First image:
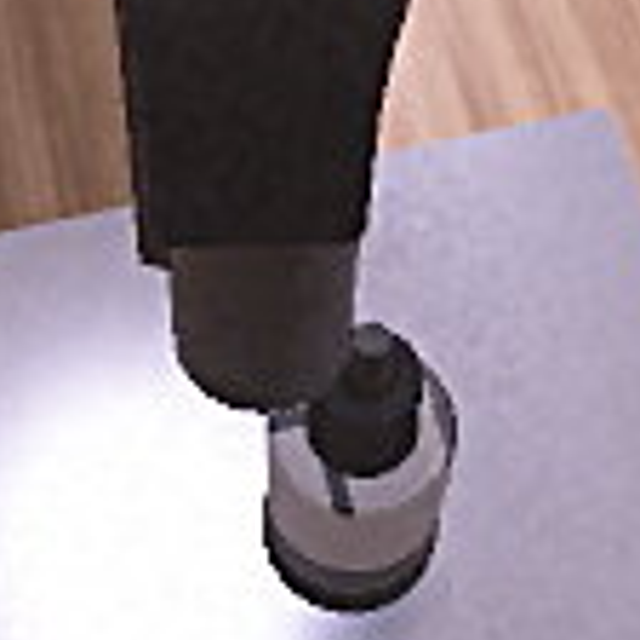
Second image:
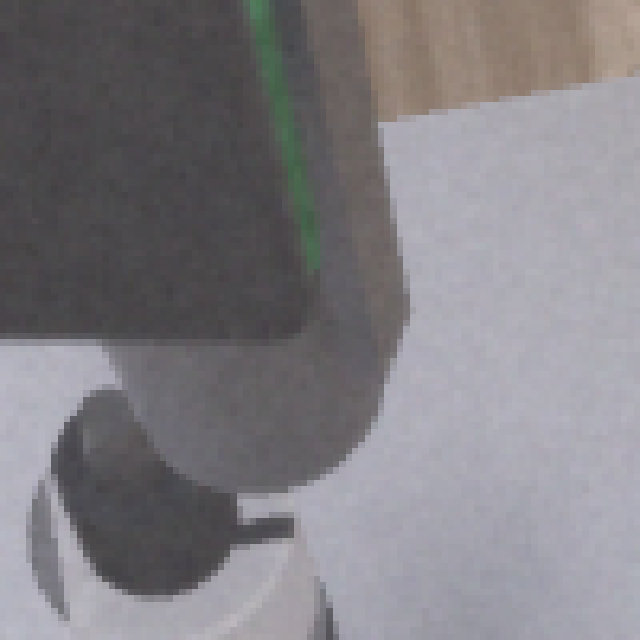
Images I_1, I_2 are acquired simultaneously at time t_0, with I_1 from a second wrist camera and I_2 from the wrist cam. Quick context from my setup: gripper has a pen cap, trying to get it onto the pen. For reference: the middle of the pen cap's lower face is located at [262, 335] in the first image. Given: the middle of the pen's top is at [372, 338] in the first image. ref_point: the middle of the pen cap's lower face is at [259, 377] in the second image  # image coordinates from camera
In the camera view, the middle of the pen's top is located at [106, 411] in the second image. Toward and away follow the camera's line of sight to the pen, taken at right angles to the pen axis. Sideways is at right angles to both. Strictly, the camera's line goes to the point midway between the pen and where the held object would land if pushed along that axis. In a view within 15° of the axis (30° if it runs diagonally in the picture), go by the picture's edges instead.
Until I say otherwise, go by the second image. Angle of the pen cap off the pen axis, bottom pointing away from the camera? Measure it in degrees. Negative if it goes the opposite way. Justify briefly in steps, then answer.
If it were straight, the pen cap would be seen about 27° from end-on
It's seen about 24° from end-on
Its upper end leans 27 - 24 = 3° closer to the camera, so its bottom points farther from the camera
Answer: 3
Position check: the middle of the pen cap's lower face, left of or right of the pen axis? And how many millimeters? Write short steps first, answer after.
Bottom at [259, 377], pen at [106, 411]
Gap along the axis ≈ 3.1 mm
Pushed straight on, it lands at [266, 398]
Its miss has a component of 153.8 px right
Scale that way ≈ 15.28 px/mm
Offset = 153.8 / 15.28 = 10.1 mm
Answer: Right, 10.1 mm
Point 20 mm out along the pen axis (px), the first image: [386, 231]
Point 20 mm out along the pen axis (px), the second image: [35, 265]
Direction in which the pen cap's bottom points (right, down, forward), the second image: [0.00, 0.28, 0.96]
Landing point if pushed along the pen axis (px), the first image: [261, 350]
